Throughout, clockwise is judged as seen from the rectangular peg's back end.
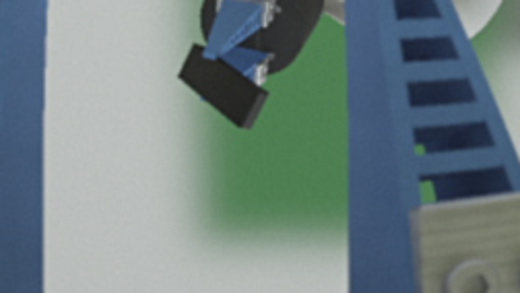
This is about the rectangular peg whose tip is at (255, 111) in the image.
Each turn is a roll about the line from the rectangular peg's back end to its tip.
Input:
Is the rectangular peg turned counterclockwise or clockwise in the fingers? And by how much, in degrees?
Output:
26 deg counterclockwise

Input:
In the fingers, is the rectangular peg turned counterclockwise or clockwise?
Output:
Counterclockwise
